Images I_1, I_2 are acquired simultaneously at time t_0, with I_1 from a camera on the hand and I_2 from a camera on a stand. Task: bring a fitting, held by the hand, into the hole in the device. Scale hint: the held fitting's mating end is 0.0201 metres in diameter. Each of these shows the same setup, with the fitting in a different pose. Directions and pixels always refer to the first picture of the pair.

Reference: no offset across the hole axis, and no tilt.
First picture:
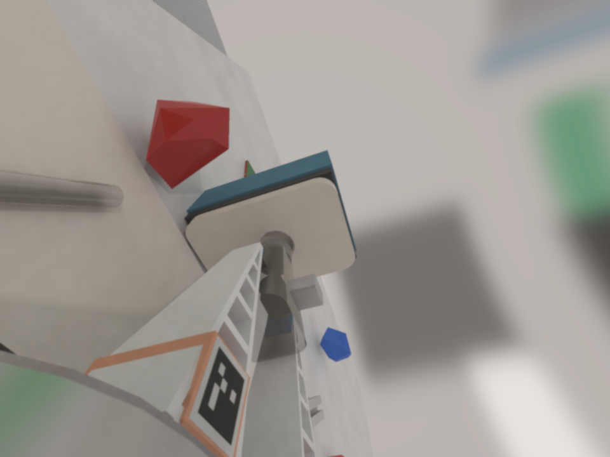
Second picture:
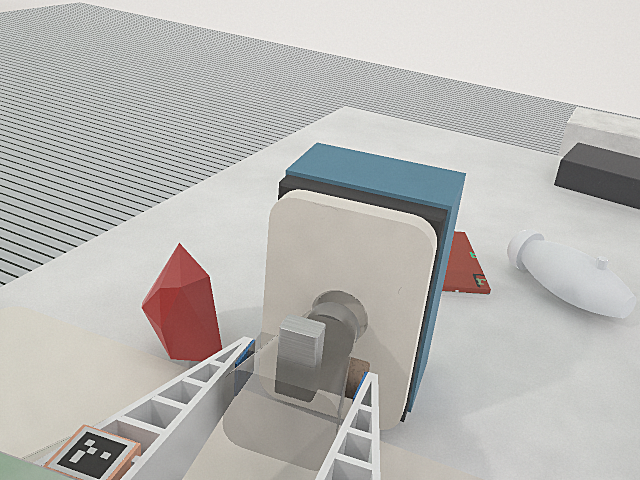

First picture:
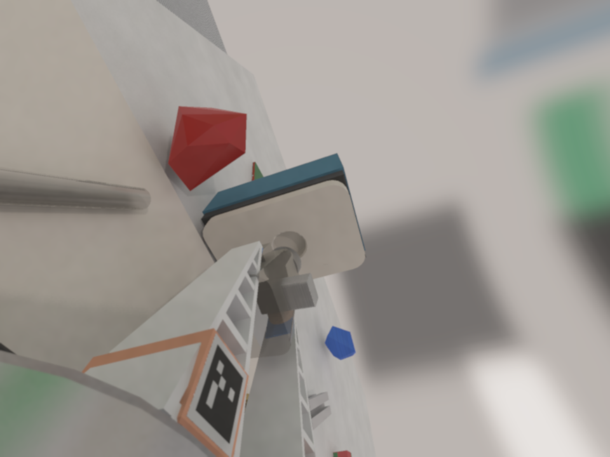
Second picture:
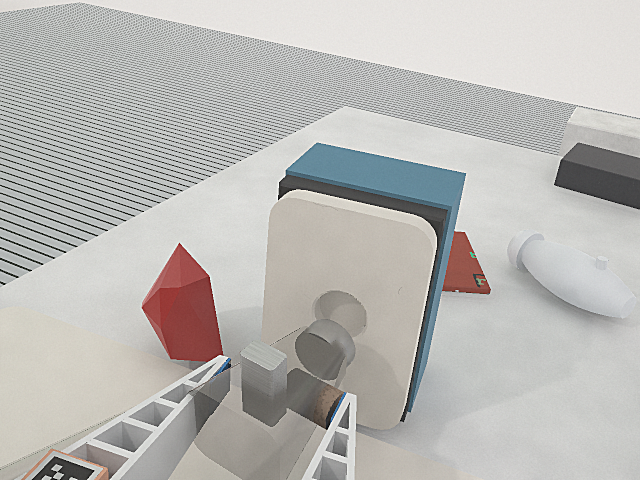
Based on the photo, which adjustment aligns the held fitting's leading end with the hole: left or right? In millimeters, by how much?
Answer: Right, 2 mm
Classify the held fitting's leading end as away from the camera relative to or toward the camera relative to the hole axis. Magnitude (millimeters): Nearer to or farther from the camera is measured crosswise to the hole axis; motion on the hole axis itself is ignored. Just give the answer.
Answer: Away, 3 mm
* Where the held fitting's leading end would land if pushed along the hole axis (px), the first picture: (286, 249)
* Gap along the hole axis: 13 mm

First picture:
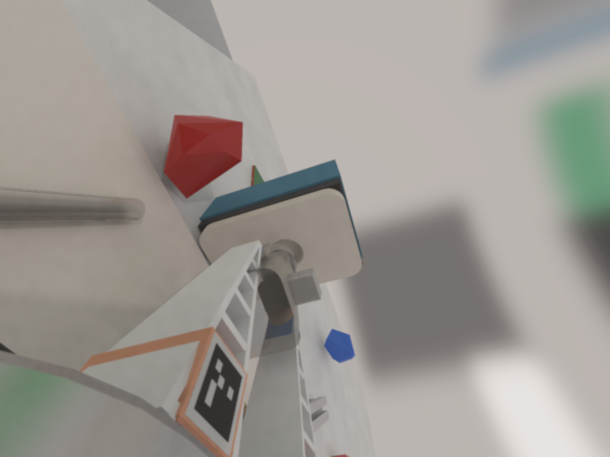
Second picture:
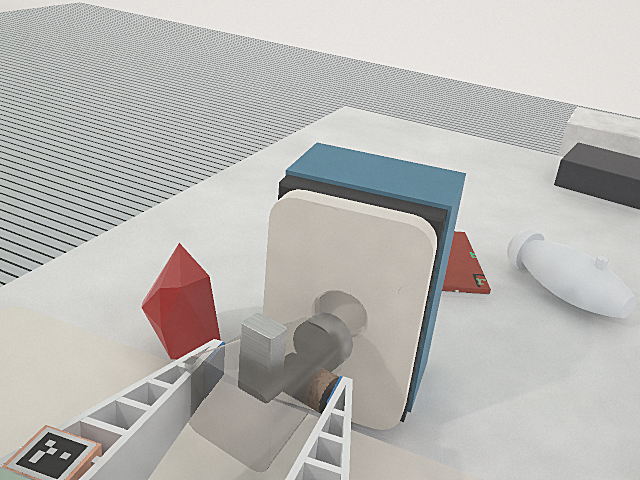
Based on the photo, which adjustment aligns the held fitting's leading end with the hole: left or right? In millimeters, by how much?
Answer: Right, 2 mm
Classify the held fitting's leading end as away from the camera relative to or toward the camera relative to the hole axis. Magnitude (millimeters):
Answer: Away, 2 mm
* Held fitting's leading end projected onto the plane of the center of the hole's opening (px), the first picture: (281, 255)
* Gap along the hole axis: 10 mm

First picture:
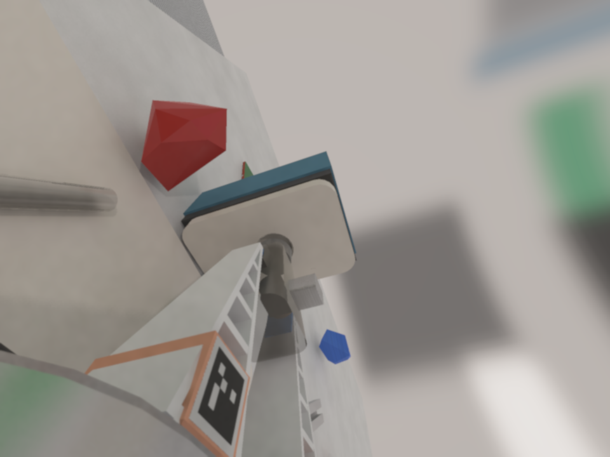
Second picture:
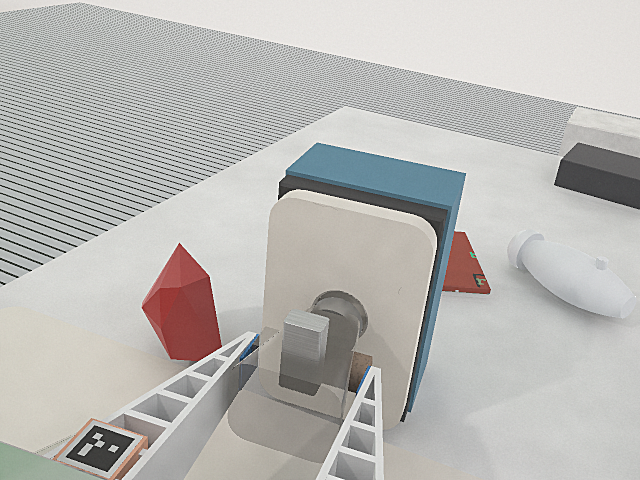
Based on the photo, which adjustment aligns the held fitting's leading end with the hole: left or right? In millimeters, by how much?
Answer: 0 mm
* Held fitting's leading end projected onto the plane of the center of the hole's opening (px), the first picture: (275, 249)
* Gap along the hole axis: 3 mm

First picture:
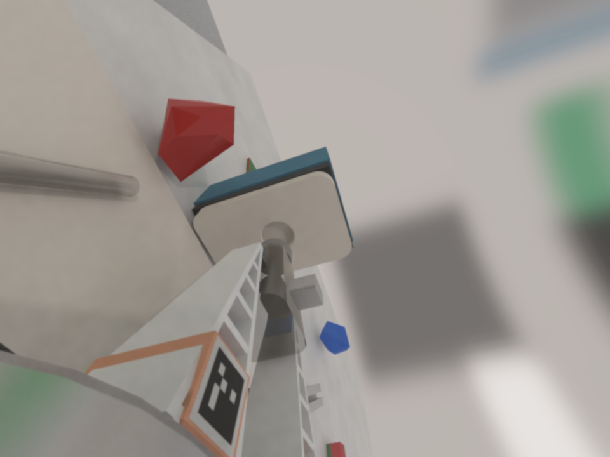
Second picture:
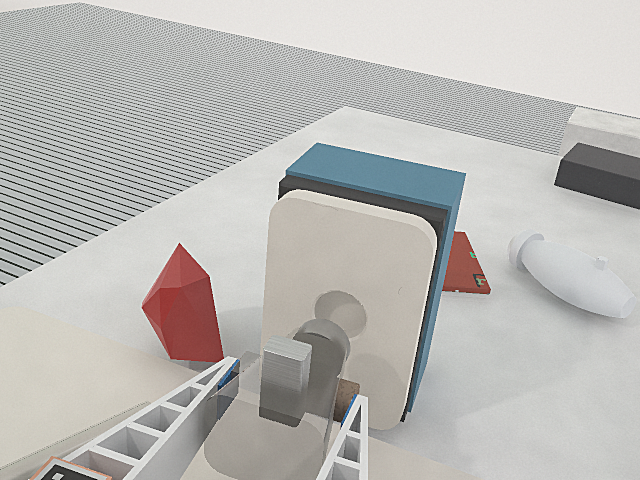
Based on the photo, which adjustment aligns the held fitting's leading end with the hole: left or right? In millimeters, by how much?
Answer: 0 mm
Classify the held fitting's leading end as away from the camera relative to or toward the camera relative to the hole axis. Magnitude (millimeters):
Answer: 0 mm
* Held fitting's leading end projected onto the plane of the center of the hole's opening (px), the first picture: (278, 236)
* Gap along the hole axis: 18 mm

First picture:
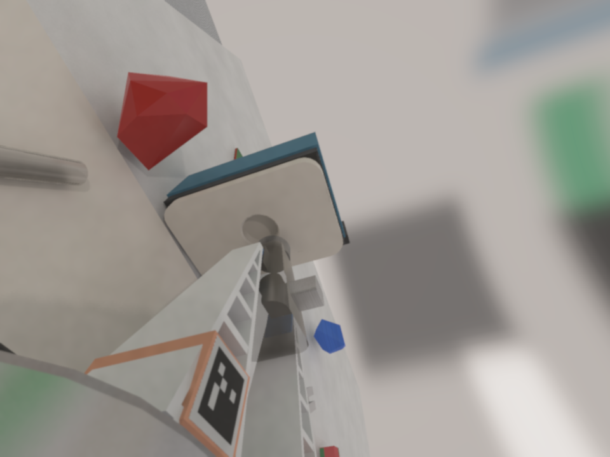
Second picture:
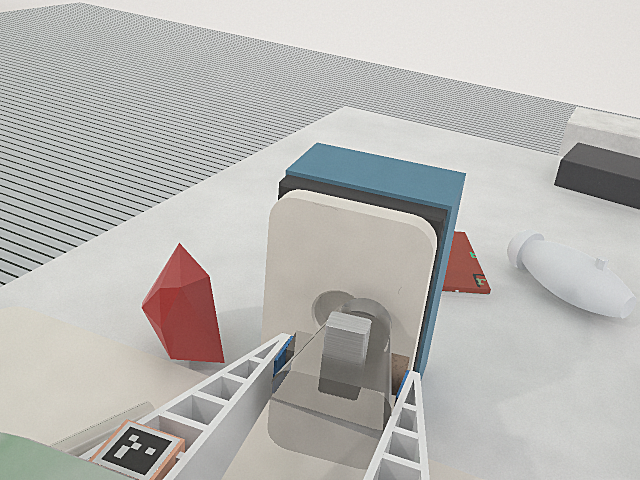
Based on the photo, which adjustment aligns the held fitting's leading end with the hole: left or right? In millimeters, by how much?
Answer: Left, 10 mm
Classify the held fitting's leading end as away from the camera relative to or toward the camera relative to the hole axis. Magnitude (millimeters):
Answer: Away, 7 mm
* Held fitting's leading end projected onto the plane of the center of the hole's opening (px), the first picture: (274, 244)
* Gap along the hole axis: 4 mm
